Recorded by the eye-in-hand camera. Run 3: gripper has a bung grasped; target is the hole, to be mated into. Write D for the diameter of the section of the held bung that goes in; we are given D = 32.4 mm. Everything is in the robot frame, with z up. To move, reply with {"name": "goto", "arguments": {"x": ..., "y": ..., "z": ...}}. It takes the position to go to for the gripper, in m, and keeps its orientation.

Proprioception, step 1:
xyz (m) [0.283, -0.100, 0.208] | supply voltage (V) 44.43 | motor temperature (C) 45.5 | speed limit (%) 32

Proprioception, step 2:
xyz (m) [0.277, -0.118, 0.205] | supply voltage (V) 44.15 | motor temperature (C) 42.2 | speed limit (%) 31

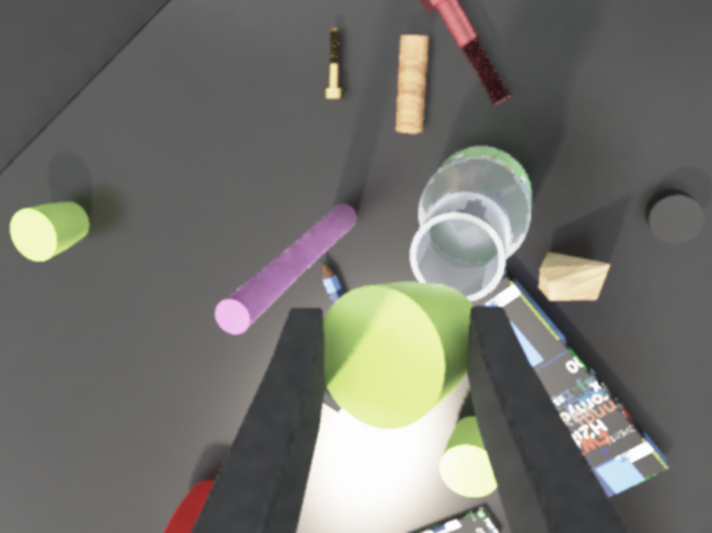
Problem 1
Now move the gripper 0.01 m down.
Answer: {"name": "goto", "arguments": {"x": 0.277, "y": -0.118, "z": 0.195}}
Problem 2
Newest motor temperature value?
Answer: 42.2 C
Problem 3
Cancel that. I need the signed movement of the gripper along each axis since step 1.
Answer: [-0.006, -0.018, -0.003]
